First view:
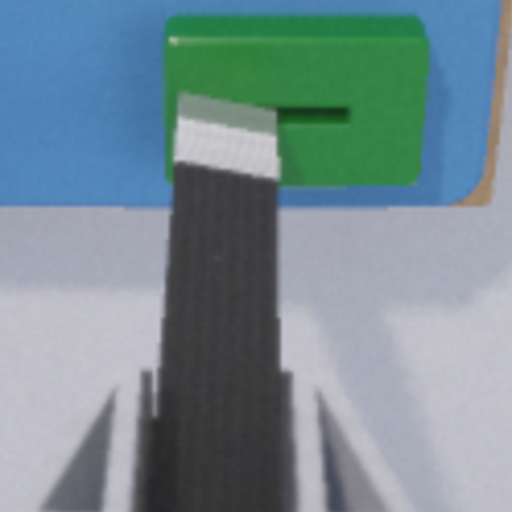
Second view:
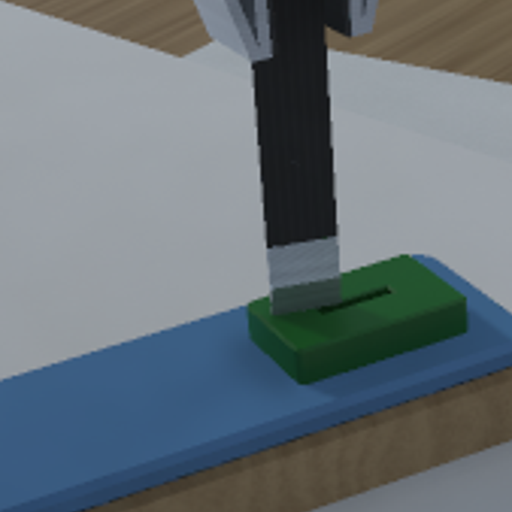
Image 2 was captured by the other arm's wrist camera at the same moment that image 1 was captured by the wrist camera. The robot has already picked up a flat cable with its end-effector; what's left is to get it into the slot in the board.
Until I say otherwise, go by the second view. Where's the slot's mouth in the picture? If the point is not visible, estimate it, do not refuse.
x=355, y=299
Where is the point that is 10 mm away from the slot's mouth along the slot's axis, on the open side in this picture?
x=349, y=229
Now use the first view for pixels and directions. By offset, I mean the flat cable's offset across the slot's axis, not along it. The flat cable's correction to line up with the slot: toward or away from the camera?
Away
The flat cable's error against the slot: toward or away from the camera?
Toward
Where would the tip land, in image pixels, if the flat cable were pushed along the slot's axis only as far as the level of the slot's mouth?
x=227, y=103
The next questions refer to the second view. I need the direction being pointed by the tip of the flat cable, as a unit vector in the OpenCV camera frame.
[0.06, 0.86, 0.51]
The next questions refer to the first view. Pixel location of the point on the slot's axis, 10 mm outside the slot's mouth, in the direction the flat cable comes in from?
x=300, y=174
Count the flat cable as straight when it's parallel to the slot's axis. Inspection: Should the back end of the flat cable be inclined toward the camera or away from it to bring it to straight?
The back end should be inclined 6° toward the camera.
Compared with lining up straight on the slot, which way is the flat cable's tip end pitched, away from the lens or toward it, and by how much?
Toward the lens, 6°
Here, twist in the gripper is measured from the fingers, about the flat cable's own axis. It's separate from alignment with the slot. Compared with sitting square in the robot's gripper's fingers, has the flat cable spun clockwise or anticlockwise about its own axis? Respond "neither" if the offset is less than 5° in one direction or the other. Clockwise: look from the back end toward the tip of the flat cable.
clockwise
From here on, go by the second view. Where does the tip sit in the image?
x=306, y=307
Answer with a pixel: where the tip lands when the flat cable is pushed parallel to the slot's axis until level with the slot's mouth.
x=306, y=309
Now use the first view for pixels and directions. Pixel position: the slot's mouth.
x=295, y=116
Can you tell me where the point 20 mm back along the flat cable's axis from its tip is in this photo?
x=223, y=247
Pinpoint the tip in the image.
x=227, y=104
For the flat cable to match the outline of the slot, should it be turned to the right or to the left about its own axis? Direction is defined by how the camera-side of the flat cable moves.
left
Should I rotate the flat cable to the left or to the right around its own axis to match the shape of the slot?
left
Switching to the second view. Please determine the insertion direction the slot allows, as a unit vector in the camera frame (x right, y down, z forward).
[0.09, 0.90, 0.43]
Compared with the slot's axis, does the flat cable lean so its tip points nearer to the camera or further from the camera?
further
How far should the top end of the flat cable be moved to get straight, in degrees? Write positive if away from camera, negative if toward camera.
+6°
